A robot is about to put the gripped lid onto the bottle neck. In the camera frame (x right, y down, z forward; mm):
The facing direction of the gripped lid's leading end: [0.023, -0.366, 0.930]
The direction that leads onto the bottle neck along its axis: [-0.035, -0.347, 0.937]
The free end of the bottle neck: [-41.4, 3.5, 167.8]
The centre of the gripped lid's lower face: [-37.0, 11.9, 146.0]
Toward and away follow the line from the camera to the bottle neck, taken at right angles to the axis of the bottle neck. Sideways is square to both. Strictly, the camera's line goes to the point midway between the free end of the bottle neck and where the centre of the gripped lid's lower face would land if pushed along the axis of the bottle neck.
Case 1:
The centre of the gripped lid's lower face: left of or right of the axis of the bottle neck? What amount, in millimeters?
Right, 3 mm
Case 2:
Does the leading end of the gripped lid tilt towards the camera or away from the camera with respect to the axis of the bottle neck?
Towards
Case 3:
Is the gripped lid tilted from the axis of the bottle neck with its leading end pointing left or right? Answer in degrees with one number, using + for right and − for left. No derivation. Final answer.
2
